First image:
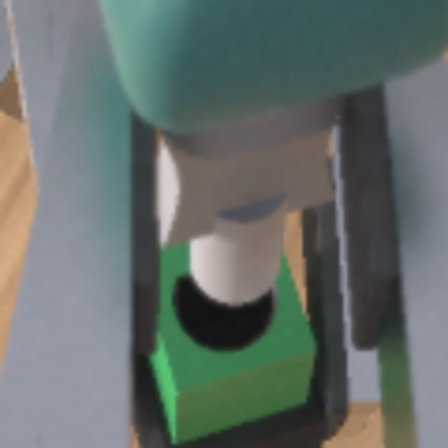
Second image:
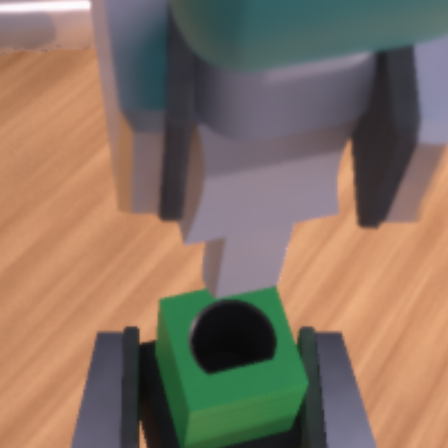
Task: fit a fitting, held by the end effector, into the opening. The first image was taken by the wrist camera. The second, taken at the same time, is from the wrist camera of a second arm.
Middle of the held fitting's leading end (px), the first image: [234, 259]
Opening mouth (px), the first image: [225, 298]
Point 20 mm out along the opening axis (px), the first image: [233, 194]
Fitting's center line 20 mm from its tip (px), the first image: [245, 142]
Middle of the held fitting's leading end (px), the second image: [240, 273]
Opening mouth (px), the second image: [232, 340]
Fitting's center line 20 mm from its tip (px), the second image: [266, 148]
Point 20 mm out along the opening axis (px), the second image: [254, 240]
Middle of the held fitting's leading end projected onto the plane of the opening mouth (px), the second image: [228, 327]
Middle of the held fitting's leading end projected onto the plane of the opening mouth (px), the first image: [229, 315]
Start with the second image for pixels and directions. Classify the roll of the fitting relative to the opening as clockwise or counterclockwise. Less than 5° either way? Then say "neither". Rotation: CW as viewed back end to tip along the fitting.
neither
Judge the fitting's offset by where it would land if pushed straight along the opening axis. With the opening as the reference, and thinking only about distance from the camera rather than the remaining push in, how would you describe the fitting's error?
Further from the camera than the target
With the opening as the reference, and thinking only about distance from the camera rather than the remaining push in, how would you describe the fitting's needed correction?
Closer to the camera
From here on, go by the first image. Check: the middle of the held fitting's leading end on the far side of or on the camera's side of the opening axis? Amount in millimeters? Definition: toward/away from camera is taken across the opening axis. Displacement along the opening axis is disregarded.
1.2 mm to the camera's side
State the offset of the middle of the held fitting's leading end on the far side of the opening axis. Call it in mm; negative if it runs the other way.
-1.2
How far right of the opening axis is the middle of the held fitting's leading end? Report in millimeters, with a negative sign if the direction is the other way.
0.5
